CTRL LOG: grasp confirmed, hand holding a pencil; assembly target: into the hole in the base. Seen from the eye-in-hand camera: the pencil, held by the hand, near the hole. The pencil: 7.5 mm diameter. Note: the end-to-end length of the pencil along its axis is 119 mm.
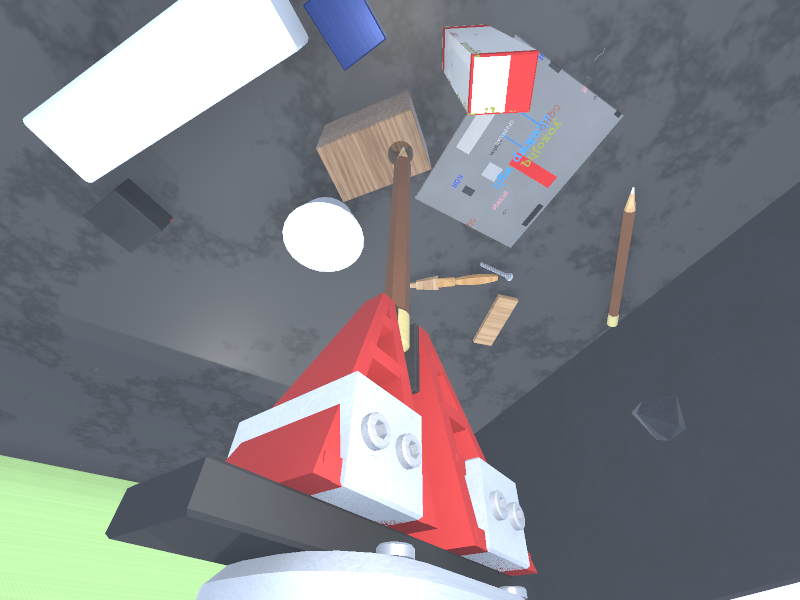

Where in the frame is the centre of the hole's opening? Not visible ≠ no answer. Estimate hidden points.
(400, 154)
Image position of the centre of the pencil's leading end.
(403, 147)
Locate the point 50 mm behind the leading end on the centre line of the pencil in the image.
(400, 204)
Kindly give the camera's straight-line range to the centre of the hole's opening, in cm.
20.0 cm
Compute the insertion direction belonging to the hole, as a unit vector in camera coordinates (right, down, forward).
[-0.02, -0.64, 0.77]
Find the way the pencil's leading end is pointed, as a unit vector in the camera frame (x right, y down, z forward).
[0.02, -0.71, 0.70]
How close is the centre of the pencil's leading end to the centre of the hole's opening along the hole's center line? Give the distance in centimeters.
0.1 cm
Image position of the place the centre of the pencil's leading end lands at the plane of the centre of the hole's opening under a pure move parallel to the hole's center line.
(403, 147)
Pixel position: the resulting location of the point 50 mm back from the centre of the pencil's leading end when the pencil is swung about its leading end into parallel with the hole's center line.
(407, 193)
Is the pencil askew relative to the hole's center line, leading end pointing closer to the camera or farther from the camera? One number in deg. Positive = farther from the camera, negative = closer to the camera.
-5
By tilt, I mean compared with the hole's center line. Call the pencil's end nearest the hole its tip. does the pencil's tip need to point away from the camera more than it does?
yes
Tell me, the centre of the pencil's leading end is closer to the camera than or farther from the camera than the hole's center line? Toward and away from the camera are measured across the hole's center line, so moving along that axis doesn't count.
Closer
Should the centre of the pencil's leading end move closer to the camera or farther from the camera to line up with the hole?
Farther
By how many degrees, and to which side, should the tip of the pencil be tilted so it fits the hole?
3° to the left
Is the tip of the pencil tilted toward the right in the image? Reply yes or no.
yes
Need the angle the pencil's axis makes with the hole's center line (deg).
6 degrees
